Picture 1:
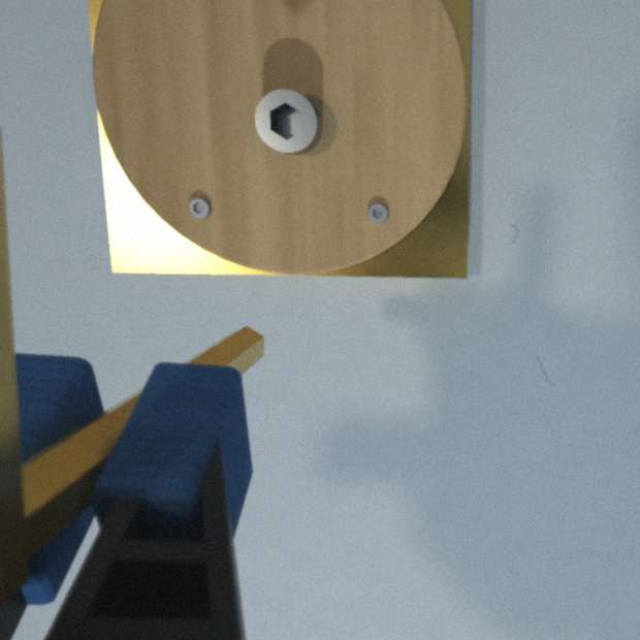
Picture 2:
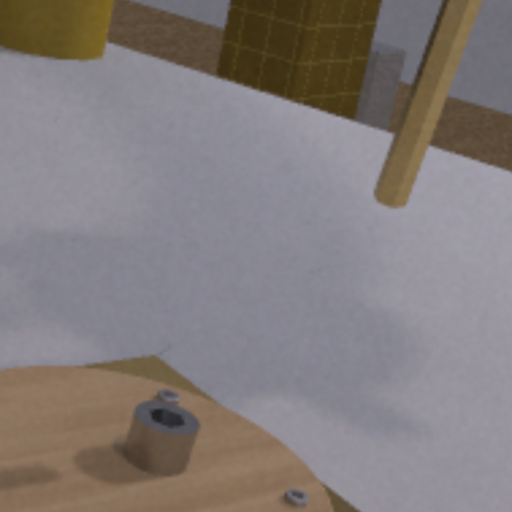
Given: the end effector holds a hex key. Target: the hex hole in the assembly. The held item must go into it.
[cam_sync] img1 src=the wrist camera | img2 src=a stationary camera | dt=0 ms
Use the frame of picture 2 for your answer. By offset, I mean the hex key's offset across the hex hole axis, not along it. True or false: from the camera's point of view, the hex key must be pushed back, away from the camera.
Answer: False
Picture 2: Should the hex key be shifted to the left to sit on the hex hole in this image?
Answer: Yes
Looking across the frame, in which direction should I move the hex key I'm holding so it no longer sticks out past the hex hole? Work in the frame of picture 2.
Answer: To the left.
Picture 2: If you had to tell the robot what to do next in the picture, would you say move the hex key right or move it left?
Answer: I'd say move it left.
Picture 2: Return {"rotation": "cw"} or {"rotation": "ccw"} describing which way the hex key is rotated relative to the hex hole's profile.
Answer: {"rotation": "cw"}
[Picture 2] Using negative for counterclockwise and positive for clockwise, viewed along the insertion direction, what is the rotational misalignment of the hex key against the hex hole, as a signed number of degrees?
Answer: +3°
